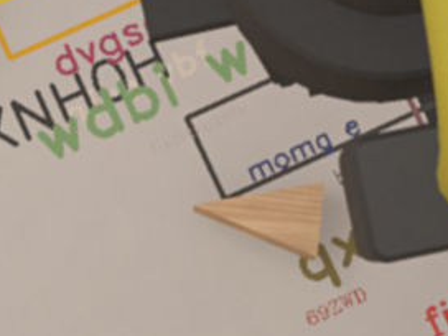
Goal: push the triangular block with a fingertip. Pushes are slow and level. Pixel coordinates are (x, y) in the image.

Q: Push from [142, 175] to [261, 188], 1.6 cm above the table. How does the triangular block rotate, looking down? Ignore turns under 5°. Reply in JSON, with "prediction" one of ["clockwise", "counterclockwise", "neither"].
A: {"prediction": "neither"}
